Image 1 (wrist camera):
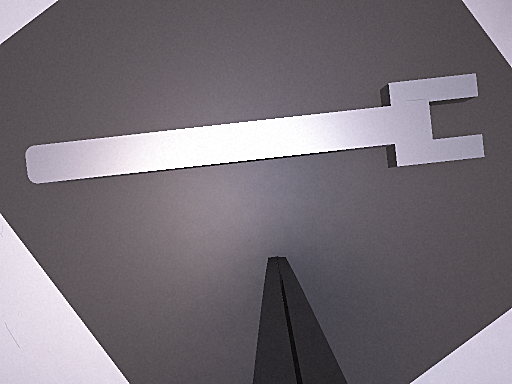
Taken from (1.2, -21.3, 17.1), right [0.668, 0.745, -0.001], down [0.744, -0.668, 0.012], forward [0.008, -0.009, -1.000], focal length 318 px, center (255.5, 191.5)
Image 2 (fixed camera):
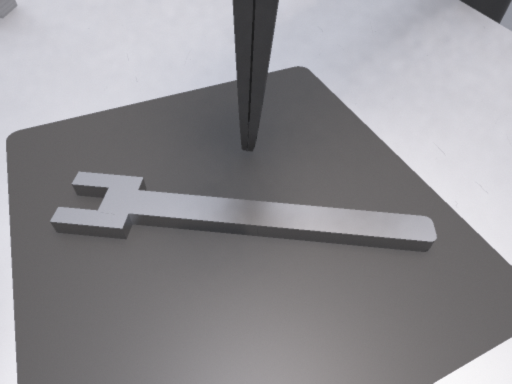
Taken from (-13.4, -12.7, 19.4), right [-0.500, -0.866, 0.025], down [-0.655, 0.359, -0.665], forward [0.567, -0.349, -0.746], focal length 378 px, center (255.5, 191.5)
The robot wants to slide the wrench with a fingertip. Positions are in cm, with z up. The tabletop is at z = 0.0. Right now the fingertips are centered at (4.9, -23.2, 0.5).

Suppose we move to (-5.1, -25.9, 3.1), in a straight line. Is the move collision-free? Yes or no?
Yes
